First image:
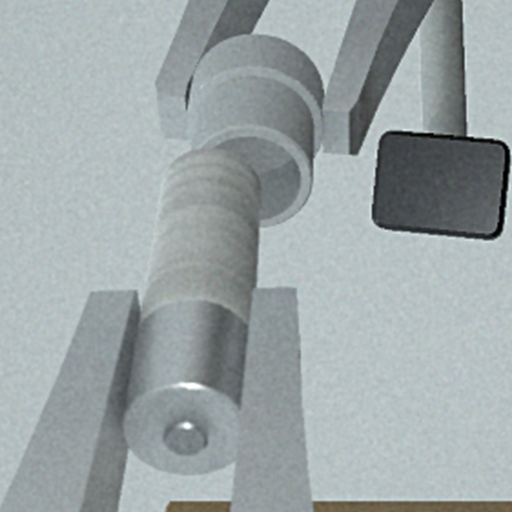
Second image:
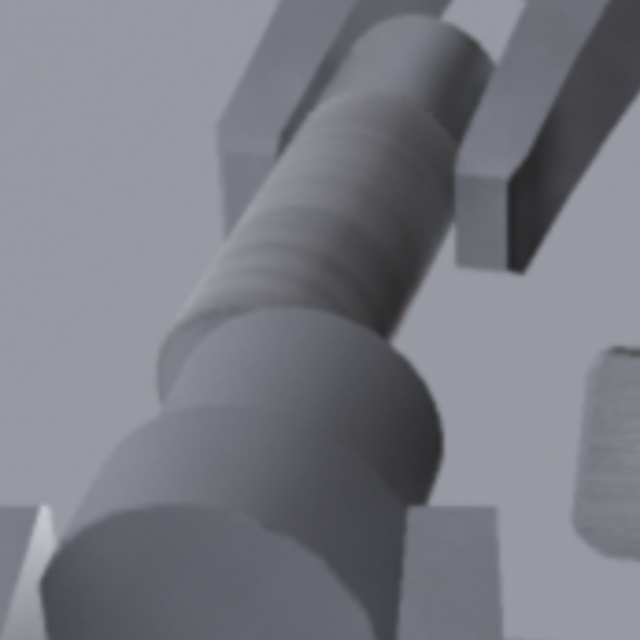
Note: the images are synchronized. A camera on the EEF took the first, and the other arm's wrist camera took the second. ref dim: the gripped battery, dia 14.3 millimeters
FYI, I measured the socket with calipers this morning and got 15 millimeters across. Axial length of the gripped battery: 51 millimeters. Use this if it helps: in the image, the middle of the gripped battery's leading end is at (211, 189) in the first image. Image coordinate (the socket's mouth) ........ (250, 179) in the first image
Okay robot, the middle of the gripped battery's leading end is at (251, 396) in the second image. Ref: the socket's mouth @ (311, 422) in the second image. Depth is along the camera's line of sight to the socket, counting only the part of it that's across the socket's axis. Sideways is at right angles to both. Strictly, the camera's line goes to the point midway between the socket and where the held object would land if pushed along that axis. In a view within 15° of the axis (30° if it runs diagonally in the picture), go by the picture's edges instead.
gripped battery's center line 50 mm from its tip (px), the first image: (186, 433)
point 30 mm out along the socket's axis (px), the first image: (238, 313)
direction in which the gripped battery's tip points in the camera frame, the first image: [-0.05, -0.63, 0.77]
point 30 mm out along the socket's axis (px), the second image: (411, 205)
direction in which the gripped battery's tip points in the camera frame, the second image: [-0.20, 0.58, -0.79]
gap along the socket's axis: 3.7 mm
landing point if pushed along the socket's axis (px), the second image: (236, 426)
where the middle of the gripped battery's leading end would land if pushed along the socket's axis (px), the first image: (213, 174)
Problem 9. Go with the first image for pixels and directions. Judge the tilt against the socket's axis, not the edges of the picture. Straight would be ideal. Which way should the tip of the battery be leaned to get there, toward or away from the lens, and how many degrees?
Toward the lens, 2°
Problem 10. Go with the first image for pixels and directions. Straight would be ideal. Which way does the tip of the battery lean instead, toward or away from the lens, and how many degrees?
Away from the lens, 2°
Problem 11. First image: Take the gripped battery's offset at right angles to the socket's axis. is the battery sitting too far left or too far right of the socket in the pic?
too far left
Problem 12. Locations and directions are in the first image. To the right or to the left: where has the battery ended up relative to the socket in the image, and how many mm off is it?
To the left, 5.4 mm
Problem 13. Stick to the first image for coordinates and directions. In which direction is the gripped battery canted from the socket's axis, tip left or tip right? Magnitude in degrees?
left, 1 degree
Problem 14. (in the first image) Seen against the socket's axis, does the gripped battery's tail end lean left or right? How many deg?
right, 1 degree
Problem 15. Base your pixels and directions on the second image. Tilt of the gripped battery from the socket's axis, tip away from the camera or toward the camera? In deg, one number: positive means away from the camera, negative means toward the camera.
-1
